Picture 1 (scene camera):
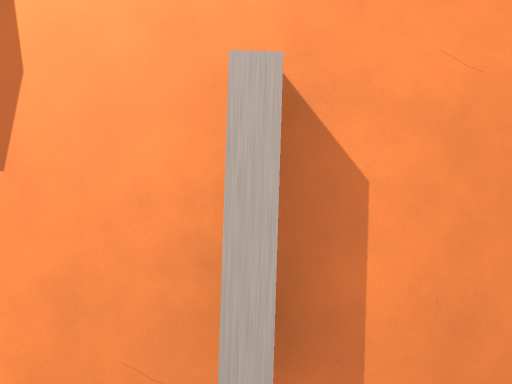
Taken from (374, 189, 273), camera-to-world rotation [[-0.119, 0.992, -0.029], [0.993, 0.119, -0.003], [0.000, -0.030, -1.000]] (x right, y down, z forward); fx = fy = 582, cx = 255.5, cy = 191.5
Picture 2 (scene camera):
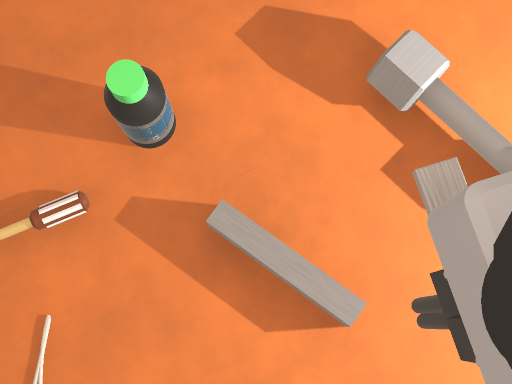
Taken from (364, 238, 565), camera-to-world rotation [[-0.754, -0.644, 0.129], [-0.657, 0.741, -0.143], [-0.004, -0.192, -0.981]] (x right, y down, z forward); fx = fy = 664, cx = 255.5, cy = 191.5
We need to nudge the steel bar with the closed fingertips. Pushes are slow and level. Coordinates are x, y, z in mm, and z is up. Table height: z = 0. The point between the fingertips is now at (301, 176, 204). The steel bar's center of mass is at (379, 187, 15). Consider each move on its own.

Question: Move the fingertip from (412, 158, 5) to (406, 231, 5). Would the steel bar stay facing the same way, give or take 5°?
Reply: No

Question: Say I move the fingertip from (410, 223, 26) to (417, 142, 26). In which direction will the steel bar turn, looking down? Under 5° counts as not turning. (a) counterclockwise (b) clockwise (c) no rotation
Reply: b

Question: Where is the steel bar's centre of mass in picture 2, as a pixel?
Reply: (284, 263)

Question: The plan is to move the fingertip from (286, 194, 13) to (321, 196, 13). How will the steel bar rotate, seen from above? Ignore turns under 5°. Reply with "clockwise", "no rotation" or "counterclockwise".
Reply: no rotation

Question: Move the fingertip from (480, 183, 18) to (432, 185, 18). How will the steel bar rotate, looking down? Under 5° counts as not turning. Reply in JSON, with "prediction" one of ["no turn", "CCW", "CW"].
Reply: {"prediction": "no turn"}

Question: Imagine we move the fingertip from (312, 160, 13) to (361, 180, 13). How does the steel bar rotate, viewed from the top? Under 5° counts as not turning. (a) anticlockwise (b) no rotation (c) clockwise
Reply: c
